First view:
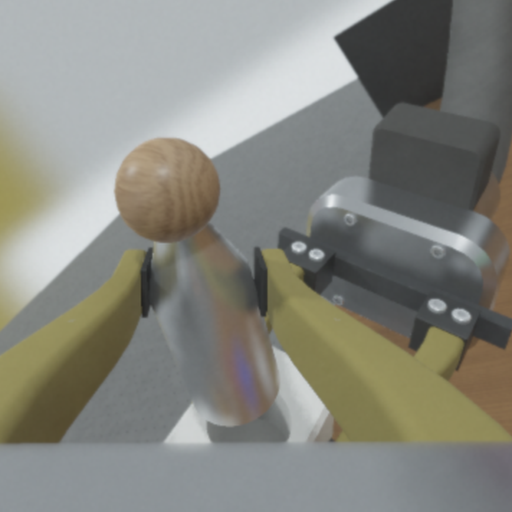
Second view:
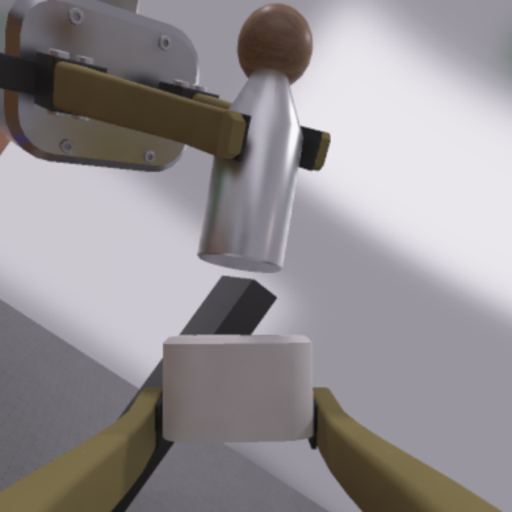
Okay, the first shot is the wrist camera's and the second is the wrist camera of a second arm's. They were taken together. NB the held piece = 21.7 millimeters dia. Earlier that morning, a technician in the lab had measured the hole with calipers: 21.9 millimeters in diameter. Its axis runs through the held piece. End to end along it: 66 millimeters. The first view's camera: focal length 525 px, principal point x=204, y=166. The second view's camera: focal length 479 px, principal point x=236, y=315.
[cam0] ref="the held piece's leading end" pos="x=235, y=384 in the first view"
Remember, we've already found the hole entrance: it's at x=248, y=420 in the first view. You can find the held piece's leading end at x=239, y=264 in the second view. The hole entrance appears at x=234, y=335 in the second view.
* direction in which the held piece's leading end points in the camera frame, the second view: [-0.16, 0.99, -0.05]

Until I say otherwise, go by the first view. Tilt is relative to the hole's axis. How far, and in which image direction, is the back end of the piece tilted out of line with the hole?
8° to the left
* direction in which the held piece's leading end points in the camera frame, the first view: [0.25, 0.84, 0.49]
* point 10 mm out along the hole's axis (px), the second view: x=234, y=294
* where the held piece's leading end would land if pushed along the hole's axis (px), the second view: x=239, y=335
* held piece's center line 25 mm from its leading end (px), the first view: x=209, y=310

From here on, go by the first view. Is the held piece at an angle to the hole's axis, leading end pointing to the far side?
no
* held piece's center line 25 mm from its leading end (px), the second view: x=255, y=167
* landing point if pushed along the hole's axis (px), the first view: x=240, y=423
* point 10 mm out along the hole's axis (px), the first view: x=245, y=399

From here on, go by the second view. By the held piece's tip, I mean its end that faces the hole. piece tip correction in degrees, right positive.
10
